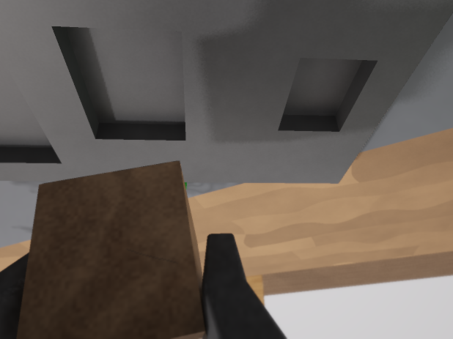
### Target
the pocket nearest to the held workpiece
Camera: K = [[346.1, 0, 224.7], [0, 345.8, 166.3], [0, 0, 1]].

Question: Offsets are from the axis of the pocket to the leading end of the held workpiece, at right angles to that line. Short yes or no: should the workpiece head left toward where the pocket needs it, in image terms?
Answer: Yes
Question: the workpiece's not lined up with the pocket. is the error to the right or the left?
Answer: to the right
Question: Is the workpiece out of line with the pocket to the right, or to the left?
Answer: right
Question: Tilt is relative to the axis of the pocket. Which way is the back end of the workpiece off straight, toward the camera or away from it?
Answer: Toward the camera, by 5°.
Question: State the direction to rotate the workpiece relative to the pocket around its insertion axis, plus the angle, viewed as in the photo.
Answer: clockwise, 5°
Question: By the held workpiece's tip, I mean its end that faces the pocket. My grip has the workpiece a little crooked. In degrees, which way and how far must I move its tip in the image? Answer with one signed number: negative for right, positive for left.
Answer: -8°
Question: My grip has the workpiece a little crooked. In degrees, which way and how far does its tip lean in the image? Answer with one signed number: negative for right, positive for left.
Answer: 8°
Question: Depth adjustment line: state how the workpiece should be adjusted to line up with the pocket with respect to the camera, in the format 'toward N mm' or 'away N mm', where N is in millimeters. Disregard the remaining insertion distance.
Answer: toward 10.5 mm
